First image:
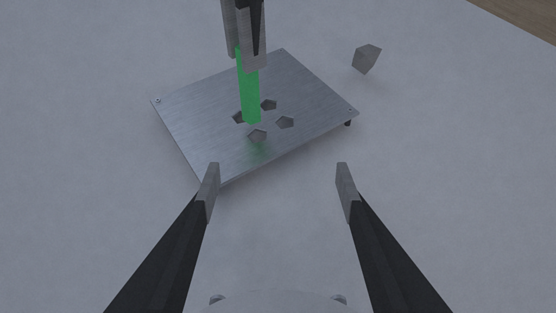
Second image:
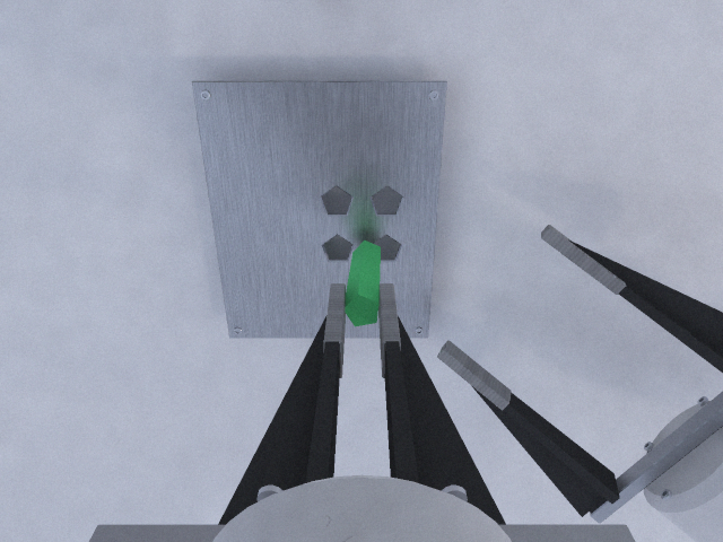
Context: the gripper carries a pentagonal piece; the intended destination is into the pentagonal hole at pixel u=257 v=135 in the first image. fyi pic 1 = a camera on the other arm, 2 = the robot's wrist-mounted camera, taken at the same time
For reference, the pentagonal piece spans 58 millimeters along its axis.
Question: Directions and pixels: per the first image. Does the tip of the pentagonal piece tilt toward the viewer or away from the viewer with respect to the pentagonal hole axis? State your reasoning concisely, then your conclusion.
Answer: Tip at x=252, y=118
30 mm back along its center line: x=249, y=84
If it were straight, that would be at x=248, y=86
The difference has a component of 1.8 px away from the viewer
At about 0.95 px/mm, that's 1.8 / 0.95 = 1.9 mm
Its tail end leans asin(1.9 / 30) = 4° that way, so its tip points toward the viewer
Answer: toward
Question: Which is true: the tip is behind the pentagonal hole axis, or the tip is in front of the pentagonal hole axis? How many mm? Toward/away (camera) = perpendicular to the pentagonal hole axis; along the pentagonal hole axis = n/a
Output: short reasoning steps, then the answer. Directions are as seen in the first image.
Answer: The first image: tip at x=252, y=118, pentagonal hole at x=257, y=135
The second image: tip at x=367, y=254, pentagonal hole at x=385, y=249
Let g be the gap along the axis, d the offset away from the first image's camera, and s the offset to the right in the first image
s ≈ -2.4 mm
In the first image it looks 12.5 mm out along the axis: 0.68 g + 0.73 d + 0.01 s = 12.5
In the second image it looks 1.1 mm out along the axis: 0.42 g - 0.49 d - 0.76 s = 1.1
Solving: g = 8.8 mm, d = 9.0 mm
Answer: behind, 9.0 mm
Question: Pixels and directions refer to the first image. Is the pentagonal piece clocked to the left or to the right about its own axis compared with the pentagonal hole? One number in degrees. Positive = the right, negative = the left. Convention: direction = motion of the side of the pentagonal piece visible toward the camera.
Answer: 13
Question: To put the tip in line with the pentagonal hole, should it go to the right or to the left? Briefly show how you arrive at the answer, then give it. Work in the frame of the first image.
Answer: Tip at x=252, y=118, pentagonal hole at x=257, y=135
Gap along the axis ≈ 8.7 mm
Pushed straight in, it lands at x=253, y=126
Its miss has a component of 3.2 px to the left
Scale that way ≈ 1.33 px/mm
Offset = 3.2 / 1.33 = 2.4 mm
Answer: right
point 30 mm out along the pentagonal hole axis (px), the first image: x=254, y=104
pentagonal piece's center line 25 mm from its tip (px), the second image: x=365, y=275
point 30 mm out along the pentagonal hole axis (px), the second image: x=388, y=277
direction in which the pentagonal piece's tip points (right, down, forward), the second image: [0.05, -0.41, 0.91]
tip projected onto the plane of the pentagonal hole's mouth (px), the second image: x=367, y=246
